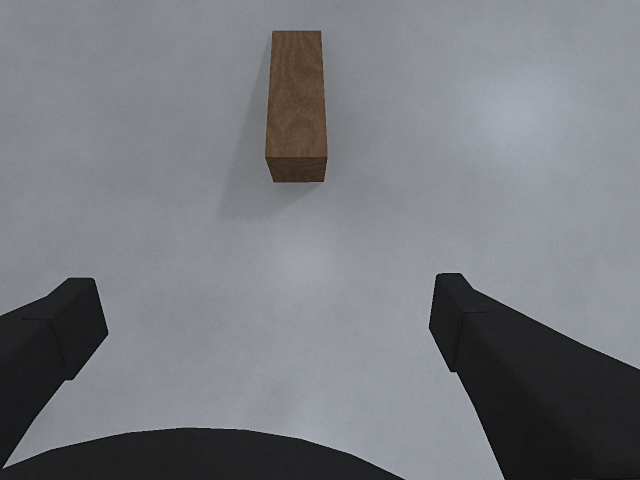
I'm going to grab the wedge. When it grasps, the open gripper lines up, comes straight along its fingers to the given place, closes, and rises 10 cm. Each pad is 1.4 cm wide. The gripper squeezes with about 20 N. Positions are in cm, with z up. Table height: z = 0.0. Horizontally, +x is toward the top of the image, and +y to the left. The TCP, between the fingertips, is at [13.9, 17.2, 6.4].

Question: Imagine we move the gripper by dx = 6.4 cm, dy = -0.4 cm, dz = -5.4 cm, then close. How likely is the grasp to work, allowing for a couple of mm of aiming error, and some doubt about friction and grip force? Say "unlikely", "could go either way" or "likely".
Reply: likely

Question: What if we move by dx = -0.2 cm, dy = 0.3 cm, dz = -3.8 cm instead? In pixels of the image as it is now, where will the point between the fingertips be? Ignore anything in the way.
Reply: [272, 304]

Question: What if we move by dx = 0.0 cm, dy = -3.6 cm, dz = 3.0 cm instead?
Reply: [450, 311]
